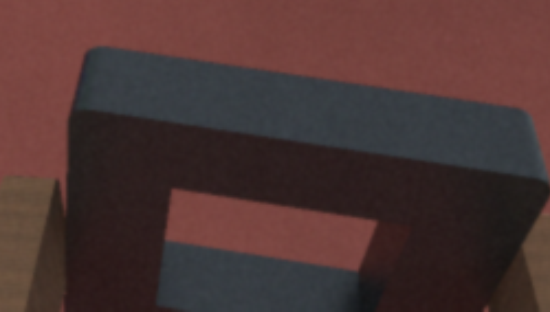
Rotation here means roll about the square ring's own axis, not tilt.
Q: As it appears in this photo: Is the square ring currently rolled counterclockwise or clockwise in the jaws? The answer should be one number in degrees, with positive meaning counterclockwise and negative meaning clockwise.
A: -6
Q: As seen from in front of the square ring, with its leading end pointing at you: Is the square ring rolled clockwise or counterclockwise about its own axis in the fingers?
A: counterclockwise
